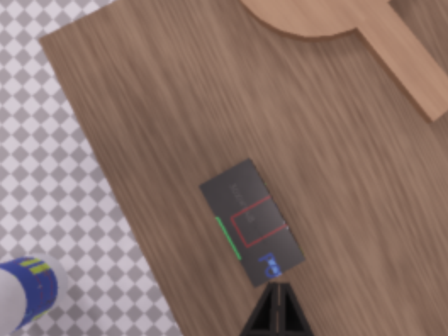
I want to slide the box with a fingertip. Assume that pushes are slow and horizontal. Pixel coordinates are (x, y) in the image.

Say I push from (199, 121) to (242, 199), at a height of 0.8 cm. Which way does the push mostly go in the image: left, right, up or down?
down

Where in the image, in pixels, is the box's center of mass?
(253, 220)

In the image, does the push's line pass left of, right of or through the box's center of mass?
Through it

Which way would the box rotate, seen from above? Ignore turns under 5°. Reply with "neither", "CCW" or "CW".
neither
